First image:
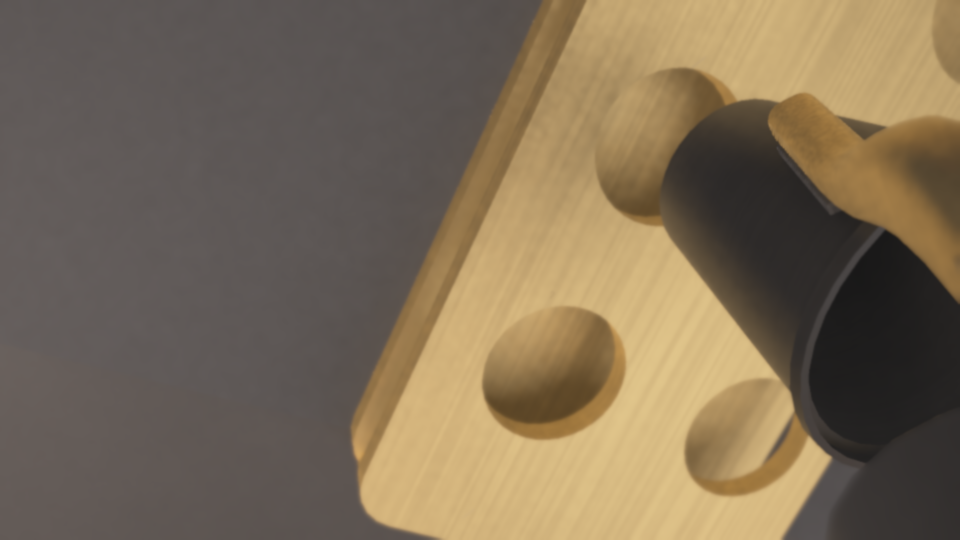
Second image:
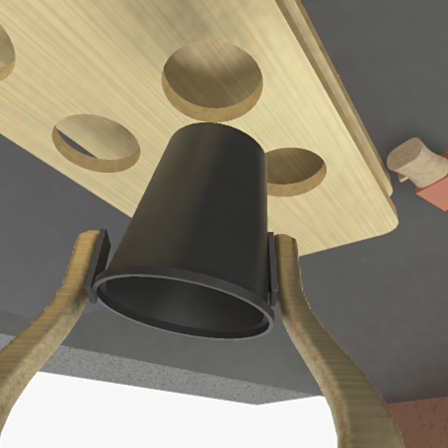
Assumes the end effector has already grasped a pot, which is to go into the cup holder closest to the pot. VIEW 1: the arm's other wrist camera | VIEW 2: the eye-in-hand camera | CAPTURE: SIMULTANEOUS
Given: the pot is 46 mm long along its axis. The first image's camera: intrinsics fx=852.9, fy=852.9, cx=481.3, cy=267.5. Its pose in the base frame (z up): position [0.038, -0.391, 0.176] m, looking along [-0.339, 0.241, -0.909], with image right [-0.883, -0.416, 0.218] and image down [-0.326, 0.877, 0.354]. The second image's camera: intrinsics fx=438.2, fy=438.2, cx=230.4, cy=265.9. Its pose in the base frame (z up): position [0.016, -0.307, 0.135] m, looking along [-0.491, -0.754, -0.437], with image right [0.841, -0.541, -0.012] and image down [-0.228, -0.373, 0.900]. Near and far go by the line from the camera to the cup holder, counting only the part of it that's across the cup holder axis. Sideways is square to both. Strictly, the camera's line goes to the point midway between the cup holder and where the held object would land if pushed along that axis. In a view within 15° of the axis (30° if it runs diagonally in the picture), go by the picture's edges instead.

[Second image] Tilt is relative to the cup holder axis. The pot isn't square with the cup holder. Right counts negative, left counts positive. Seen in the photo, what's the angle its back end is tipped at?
9°
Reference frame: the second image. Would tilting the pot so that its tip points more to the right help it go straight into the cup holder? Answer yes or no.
no
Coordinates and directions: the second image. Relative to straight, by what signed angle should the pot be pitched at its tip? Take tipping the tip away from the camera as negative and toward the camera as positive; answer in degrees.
-2°
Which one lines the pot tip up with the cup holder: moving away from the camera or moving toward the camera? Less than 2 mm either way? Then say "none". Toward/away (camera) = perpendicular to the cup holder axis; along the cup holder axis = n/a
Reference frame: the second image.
none
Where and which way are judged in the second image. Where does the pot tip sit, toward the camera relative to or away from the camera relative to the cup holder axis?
Toward
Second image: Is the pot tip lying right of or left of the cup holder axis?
Right
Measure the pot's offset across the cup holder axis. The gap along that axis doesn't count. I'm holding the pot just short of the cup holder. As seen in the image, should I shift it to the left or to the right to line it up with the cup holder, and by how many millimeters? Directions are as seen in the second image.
To the left, 2.3 mm
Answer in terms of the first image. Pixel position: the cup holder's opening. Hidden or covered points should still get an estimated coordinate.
(671, 149)
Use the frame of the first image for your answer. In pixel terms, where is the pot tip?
(736, 182)
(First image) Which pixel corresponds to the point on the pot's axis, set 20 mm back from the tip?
(815, 233)
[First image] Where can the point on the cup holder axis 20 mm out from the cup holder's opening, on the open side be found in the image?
(720, 175)
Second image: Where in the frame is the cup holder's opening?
(212, 85)
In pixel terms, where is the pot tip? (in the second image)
(217, 158)
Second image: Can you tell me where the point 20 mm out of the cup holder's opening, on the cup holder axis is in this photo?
(210, 134)
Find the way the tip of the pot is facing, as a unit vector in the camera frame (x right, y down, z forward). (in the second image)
[0.16, -0.90, 0.40]
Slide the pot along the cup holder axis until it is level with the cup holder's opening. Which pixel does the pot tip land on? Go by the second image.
(219, 82)
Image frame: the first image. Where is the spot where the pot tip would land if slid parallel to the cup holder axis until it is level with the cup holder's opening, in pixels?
(662, 142)
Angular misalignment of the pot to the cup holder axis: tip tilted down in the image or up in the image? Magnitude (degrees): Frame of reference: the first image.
3 degrees up
